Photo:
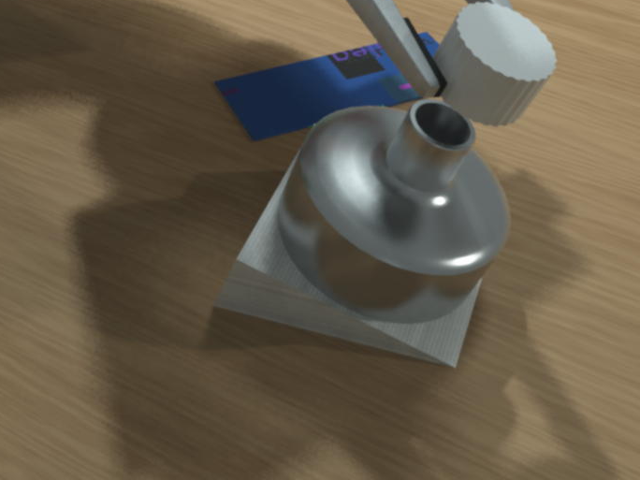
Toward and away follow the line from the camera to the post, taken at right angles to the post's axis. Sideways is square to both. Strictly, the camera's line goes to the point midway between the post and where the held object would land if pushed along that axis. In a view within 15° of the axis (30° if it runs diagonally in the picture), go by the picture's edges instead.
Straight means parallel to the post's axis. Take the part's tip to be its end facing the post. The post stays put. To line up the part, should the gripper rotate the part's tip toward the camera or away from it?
Rotate the tip 2.0° toward the camera.

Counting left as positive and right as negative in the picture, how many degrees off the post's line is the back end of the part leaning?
-2.7°

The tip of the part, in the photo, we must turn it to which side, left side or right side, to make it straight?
right

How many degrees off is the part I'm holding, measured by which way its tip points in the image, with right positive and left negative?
-2.7°

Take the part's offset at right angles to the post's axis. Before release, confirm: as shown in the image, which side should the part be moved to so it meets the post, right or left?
Left

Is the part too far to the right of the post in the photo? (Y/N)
Y

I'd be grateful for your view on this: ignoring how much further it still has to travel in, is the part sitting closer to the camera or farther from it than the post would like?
closer

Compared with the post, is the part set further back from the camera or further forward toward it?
Further forward

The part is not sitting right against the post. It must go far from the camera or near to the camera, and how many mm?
Far from the camera, by 2.3 mm.
